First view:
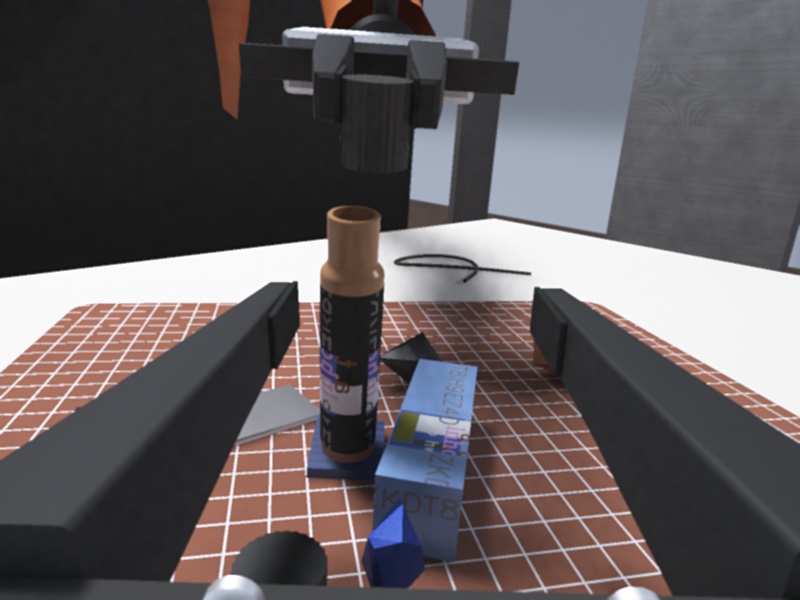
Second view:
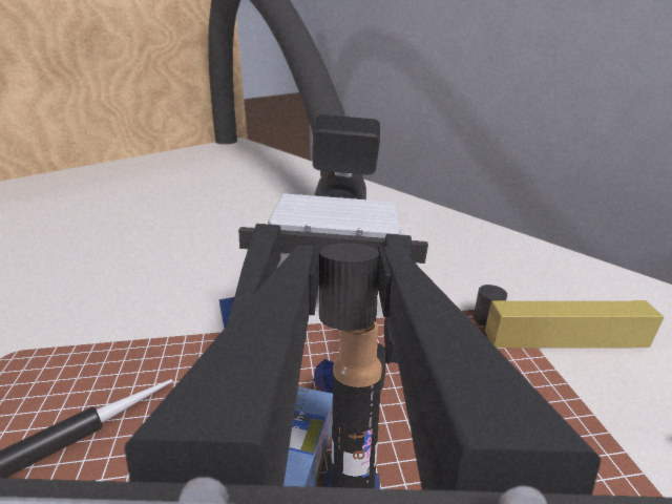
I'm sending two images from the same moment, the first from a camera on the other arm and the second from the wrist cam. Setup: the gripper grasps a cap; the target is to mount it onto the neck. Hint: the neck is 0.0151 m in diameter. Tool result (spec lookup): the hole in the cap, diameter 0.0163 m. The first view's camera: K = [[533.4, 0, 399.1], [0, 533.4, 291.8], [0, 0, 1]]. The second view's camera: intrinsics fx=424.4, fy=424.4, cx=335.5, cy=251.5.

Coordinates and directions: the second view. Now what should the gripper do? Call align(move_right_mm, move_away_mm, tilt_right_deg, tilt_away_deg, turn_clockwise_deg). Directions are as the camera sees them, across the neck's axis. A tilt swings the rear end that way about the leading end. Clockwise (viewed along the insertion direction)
align(4.4, 14.9, 0, 0, 0)
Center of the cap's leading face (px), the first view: [374, 164]
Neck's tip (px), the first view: [354, 213]
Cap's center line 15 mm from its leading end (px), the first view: [376, 112]
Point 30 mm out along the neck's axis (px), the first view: [357, 103]
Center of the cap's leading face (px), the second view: [347, 316]
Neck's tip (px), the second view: [359, 325]
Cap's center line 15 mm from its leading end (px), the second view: [348, 277]
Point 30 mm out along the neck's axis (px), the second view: [362, 252]
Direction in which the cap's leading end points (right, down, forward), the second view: [-0.02, 0.95, 0.31]
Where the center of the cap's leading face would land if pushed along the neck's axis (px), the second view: [346, 344]
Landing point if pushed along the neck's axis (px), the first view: [372, 199]

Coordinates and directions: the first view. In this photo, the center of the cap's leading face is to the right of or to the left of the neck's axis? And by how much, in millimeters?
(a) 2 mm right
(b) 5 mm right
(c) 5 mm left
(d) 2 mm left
b

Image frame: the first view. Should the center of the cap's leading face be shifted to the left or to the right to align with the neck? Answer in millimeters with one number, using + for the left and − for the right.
5

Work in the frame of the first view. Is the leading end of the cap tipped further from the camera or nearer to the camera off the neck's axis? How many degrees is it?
0.0°

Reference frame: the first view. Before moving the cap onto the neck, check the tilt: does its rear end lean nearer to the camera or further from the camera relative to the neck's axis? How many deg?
0.0°
